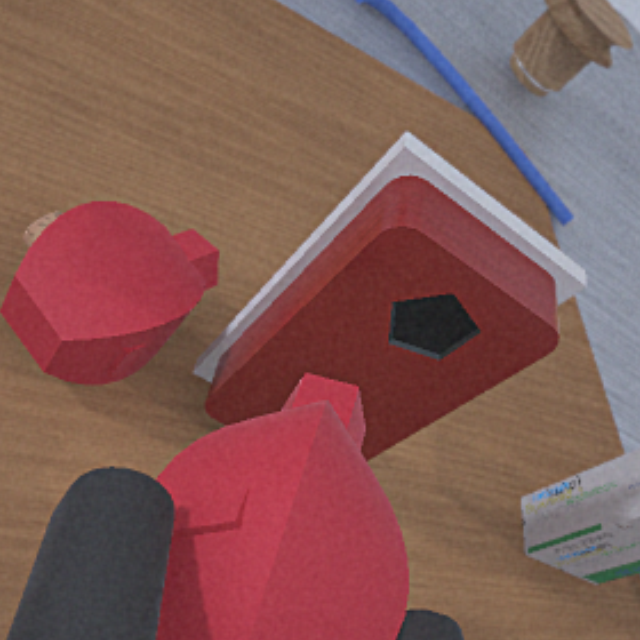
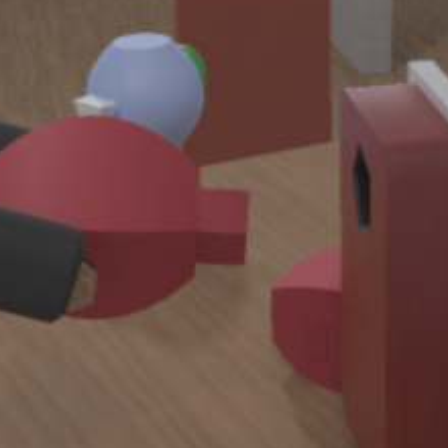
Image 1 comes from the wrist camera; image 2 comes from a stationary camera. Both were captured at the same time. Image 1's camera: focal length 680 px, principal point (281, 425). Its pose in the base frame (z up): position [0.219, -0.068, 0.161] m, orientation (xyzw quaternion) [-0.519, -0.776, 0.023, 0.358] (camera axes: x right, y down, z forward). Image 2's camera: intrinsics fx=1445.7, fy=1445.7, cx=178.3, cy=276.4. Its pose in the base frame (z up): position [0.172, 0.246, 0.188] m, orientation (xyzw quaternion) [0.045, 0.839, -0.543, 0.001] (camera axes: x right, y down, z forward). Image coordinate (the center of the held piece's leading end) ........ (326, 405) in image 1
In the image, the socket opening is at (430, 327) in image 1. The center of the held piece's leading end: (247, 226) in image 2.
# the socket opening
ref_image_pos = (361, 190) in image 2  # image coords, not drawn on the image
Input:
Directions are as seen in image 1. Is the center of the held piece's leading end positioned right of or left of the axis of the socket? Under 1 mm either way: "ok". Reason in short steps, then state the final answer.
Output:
Tip at (326, 405), socket at (430, 327)
Gap along the axis ≈ 20.6 mm
Pushed straight in, it lands at (342, 322)
Its miss has a component of 87.5 px left
Scale that way ≈ 5.24 px/mm
Offset = 87.5 / 5.24 = 16.7 mm
=> Left
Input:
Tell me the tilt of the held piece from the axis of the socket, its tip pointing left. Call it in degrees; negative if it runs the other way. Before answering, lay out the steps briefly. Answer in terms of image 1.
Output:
Tip at (326, 405)
30 mm back along its center line: (283, 539)
If it were straight, that would be at (297, 558)
The difference has a component of 14.4 px left
At about 6.63 px/mm, that's 14.4 / 6.63 = 2.2 mm
Its back end leans asin(2.2 / 30) = 4° that way, so its tip points right
=> -4
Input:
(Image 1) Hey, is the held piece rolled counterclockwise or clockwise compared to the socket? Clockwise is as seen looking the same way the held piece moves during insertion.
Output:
Clockwise
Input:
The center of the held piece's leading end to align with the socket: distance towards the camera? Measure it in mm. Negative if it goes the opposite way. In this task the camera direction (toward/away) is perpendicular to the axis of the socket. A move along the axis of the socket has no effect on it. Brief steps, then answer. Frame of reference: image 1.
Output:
Image 1: tip at (326, 405), socket at (430, 327)
Image 2: tip at (247, 226), socket at (361, 190)
Let g be the gap along the axis, d the offset away from image 1's camera, and s the offset to the right in image 1
s ≈ -16.7 mm
In image 1 it looks 14.8 mm out along the axis: 0.71 g + 0.7 d + 0.06 s = 14.8
In image 2 it looks 23.3 mm out along the axis: 0.98 g - 0.04 d - 0.19 s = 23.3
Solving: g = 20.6 mm, d = 1.7 mm
=> 1.7
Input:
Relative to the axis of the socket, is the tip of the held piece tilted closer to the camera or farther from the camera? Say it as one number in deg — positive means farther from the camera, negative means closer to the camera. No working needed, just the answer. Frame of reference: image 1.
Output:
9
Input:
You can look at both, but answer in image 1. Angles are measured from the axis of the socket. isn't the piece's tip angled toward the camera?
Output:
no
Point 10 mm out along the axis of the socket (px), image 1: (427, 366)
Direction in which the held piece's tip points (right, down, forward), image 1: [0.26, -0.68, 0.68]
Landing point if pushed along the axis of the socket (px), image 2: (348, 217)
